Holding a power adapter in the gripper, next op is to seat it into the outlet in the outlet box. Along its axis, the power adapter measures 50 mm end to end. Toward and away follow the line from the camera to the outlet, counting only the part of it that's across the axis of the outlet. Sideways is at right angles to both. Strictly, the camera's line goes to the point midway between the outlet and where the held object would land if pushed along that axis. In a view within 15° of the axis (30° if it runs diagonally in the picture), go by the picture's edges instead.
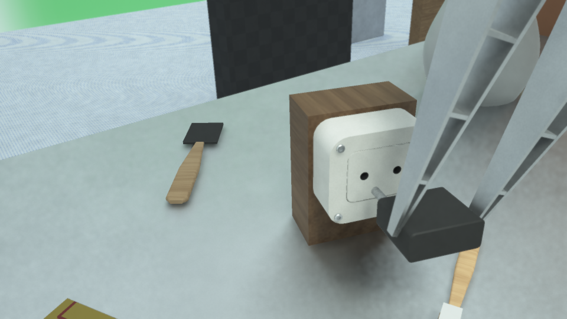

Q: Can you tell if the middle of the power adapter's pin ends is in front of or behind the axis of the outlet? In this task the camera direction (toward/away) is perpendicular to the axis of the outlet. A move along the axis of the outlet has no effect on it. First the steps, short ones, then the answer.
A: Tip at [391, 187], outlet at [380, 173]
Gap along the axis ≈ 10.1 mm
Pushed straight in, it lands at [382, 177]
Its miss has a component of 4.3 px away from the viewer
Scale that way ≈ 1.44 px/mm
Offset = 4.3 / 1.44 = 3.0 mm
Final answer: behind

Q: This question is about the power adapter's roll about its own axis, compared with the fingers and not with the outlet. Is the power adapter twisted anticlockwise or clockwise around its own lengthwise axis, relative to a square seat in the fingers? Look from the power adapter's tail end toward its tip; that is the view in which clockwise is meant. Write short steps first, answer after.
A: Across its tip, its midline runs from [370, 190] to [412, 183]
Square in the fingers, that would run from [372, 184] to [410, 190]
So it's rolled about 19° anticlockwise
Final answer: anticlockwise

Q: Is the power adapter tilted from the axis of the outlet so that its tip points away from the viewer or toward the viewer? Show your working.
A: If it were straight, the power adapter would be seen about 43° from end-on
It's seen about 40° from end-on
Its tail end leans 43 - 40 = 3° toward the viewer, so its tip points away from the viewer
Final answer: away

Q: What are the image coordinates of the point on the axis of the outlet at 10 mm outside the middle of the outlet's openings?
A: [389, 182]

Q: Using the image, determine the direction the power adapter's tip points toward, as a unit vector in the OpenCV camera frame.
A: [-0.27, -0.41, 0.87]

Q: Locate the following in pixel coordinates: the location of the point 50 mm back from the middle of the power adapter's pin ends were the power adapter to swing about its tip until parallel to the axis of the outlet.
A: [448, 247]
